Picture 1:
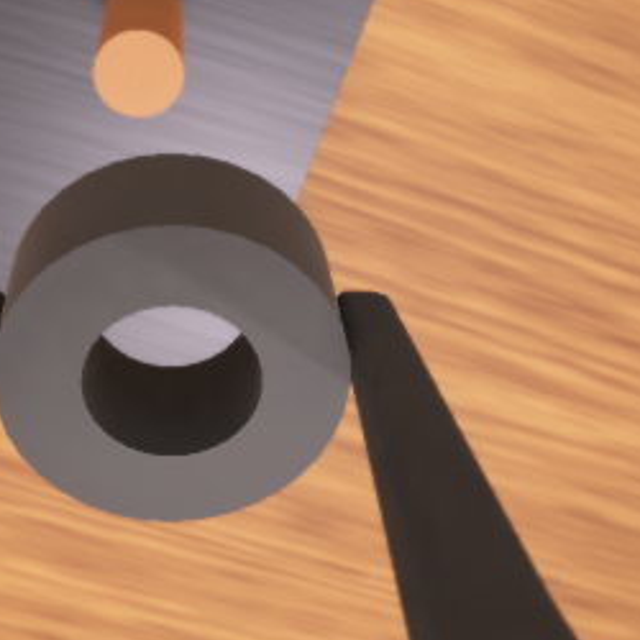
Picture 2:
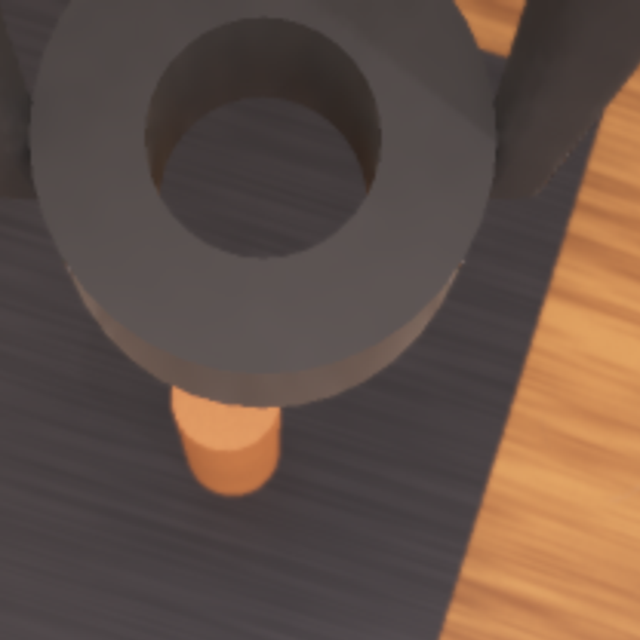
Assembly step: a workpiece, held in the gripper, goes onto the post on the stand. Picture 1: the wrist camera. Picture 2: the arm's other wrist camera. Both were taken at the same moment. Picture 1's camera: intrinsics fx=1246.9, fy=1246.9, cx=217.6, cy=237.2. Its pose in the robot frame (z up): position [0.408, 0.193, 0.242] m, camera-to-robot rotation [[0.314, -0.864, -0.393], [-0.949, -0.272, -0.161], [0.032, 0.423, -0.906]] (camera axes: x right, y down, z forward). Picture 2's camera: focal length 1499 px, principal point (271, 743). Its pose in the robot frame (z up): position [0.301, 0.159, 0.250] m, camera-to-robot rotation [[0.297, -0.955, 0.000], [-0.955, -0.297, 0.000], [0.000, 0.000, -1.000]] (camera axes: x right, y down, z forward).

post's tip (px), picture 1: (138, 74)
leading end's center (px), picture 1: (171, 298)
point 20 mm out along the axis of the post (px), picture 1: (135, 113)
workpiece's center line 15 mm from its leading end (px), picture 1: (172, 375)
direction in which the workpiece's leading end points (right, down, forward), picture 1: [-0.04, -0.48, 0.88]
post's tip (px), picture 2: (225, 397)
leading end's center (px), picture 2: (263, 202)
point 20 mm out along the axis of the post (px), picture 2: (221, 360)
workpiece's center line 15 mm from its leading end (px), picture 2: (263, 144)
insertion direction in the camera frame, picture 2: [0.00, 0.00, 1.00]
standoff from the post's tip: 78.5 mm
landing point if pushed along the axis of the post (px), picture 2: (266, 405)
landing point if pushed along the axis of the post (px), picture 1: (172, 80)
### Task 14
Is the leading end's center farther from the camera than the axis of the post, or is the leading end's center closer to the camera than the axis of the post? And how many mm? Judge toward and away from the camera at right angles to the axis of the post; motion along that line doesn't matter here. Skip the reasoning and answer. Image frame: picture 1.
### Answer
farther, 0.9 mm
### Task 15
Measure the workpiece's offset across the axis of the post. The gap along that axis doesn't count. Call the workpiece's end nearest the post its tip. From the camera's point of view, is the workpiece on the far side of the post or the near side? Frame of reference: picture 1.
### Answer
The far side
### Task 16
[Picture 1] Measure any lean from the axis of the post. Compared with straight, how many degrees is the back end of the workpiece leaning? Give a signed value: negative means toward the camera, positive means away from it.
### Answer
+3°
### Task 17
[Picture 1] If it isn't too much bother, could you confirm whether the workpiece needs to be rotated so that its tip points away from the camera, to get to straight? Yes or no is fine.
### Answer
Yes
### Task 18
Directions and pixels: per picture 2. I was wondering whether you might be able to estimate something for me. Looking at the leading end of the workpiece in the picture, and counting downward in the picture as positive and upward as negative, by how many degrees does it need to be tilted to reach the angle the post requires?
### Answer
+3°
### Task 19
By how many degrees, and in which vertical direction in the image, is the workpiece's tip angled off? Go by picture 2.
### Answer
3° up
